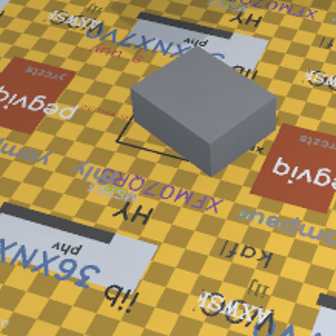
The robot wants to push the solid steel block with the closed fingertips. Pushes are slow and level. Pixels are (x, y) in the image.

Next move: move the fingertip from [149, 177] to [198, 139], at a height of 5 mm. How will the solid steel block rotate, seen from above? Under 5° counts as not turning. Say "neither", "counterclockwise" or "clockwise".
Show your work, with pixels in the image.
In the image, it goes mostly right.
The center of mass is at [203, 109]. Projected to the push's height, it's at [204, 120].
The push's line passes below the center of mass.
Pushing right, below the center of mass, turns it counterclockwise.
Answer: counterclockwise
